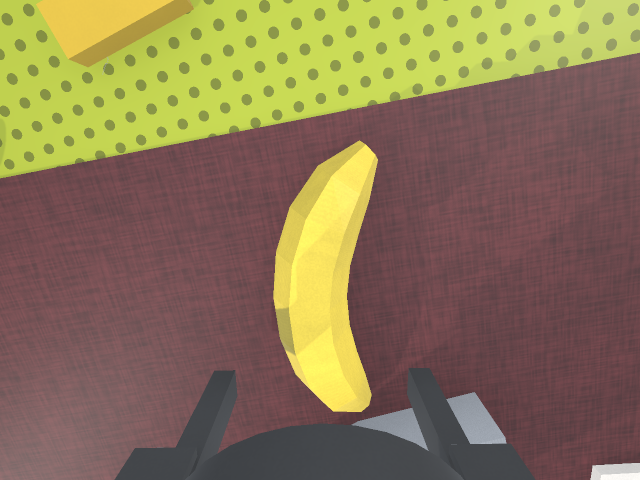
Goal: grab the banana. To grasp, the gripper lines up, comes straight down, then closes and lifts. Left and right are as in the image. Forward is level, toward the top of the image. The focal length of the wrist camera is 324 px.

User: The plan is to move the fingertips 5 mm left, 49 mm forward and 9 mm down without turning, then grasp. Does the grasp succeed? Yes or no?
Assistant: Yes

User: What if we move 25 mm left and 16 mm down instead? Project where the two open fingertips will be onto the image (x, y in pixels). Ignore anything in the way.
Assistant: (195, 360) and (349, 358)

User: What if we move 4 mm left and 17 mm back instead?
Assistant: (231, 413) and (397, 411)

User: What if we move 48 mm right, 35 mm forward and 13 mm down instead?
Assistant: (341, 299) and (506, 297)
